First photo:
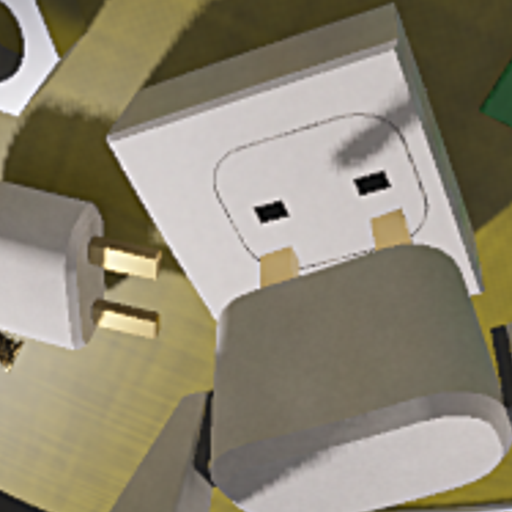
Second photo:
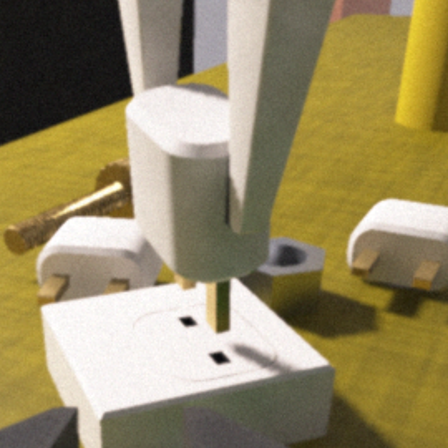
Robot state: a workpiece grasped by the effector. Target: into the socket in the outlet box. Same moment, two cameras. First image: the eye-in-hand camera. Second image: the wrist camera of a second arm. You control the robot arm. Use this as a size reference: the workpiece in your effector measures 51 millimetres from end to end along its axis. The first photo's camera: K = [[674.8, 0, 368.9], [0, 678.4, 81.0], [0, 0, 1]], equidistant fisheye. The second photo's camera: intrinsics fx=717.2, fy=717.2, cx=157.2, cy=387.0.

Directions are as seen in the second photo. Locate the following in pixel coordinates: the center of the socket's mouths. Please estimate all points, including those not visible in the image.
[203, 338]
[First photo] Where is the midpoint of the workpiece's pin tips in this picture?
[333, 238]
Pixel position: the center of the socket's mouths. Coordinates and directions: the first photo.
[320, 198]
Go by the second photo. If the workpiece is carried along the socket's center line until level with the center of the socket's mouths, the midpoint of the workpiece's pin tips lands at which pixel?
[200, 344]
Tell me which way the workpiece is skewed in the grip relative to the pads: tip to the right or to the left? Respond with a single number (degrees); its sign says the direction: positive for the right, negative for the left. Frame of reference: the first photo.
-6
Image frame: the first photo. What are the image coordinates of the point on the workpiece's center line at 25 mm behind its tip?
[346, 338]
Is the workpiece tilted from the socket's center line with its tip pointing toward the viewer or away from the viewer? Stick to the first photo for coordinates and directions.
Toward
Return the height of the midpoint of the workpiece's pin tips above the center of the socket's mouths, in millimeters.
12
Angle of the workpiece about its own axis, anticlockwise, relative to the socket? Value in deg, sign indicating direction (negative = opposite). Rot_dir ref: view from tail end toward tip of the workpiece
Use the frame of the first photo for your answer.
0
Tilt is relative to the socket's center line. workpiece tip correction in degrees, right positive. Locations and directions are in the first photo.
7
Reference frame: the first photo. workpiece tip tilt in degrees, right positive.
-7
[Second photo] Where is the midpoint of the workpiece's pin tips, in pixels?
[201, 305]
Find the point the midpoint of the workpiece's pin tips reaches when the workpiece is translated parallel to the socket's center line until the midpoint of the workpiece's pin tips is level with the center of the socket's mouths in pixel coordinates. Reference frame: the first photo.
[336, 202]
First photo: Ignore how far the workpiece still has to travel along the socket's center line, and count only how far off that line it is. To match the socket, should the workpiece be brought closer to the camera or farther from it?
Closer
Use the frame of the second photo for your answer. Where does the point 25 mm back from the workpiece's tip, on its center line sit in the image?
[199, 219]
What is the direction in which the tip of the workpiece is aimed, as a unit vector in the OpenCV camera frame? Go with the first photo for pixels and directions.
[-0.12, -0.46, 0.88]
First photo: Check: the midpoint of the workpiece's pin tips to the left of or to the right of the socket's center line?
Right
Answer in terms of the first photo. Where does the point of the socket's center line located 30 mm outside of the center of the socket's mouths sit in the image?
[309, 299]
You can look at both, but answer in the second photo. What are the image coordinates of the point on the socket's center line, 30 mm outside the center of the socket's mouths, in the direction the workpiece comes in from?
[206, 235]
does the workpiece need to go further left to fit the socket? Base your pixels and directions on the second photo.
no
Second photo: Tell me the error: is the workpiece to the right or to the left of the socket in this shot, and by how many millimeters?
To the left, 1 millimeter
